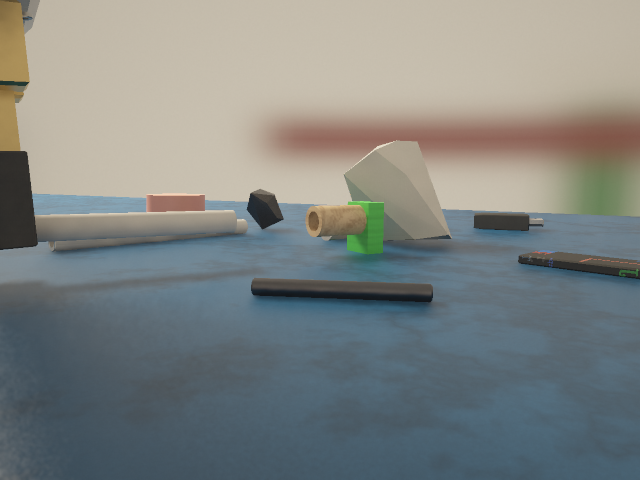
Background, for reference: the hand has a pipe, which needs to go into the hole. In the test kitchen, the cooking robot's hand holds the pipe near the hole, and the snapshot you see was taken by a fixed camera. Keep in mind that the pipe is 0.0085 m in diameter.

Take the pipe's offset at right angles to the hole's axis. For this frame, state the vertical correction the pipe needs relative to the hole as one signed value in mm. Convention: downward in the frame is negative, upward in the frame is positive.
-1.4 mm

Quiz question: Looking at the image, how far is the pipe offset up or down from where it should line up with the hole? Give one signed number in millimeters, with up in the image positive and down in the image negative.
+1.4 mm

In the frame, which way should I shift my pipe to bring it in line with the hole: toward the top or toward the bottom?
bottom

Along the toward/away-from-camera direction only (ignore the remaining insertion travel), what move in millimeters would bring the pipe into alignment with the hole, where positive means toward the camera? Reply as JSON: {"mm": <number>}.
{"mm": -4.0}
